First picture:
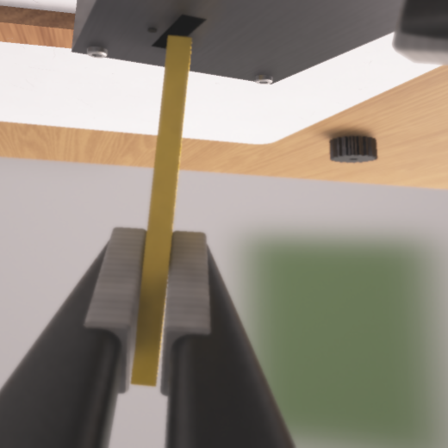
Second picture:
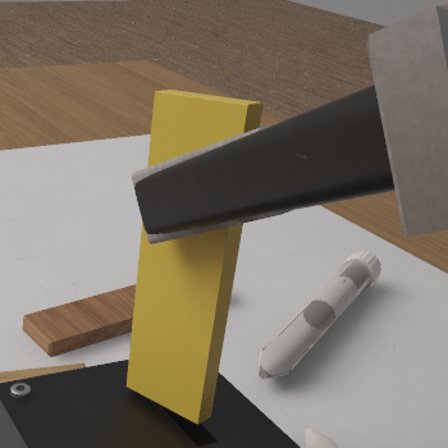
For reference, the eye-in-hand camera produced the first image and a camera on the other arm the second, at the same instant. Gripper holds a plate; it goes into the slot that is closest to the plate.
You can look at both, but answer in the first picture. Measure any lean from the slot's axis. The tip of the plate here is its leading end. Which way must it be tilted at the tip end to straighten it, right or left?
left
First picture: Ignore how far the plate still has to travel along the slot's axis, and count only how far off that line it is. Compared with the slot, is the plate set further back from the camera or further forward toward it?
Further back
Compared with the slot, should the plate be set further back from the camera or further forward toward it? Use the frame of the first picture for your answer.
Further forward
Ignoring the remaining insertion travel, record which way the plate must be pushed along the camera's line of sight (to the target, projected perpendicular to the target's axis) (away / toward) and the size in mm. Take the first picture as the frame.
Toward, 4 mm
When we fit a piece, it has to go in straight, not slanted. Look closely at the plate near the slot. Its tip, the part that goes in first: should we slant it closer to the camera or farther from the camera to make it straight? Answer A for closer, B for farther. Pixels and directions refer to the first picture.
B
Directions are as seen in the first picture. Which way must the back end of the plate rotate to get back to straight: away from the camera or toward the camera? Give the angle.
Toward the camera, 4°
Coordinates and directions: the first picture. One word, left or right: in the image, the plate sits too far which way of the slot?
right
